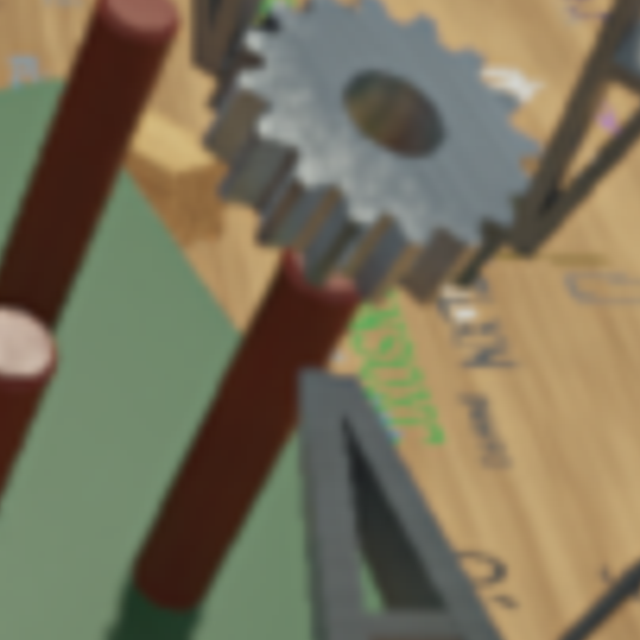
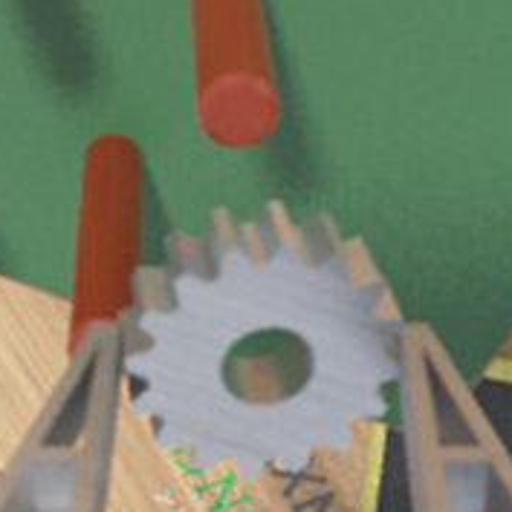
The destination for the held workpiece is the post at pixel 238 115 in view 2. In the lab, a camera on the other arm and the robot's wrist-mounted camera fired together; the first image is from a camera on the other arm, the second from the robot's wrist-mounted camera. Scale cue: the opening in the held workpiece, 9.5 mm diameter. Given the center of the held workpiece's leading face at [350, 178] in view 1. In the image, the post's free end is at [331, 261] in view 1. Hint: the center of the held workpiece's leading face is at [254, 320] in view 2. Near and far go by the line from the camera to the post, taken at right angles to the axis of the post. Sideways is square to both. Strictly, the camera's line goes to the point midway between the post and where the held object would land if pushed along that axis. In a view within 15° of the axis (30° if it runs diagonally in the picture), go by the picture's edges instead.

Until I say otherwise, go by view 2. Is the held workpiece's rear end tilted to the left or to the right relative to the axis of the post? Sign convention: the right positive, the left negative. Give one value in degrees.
6
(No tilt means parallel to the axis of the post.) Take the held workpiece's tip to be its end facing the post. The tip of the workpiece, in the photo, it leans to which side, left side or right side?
left
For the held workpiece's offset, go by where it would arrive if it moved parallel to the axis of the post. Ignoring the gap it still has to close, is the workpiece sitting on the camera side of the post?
No
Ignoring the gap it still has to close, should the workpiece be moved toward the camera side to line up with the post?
Yes
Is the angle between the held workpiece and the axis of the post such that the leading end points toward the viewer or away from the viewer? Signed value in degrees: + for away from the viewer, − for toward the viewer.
0
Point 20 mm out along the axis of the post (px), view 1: [408, 109]
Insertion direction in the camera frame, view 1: [-0.29, 0.62, 0.73]
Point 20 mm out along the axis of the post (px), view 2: [248, 205]
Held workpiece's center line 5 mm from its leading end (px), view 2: [262, 348]
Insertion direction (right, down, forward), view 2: [-0.06, -0.58, 0.81]
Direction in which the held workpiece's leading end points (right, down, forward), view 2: [-0.17, -0.56, 0.81]
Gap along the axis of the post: 20.8 mm
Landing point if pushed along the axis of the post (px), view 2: [243, 219]
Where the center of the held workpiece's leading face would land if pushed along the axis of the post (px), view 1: [270, 338]
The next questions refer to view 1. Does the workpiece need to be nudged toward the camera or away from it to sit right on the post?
Away from it
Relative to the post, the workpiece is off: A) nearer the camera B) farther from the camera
A
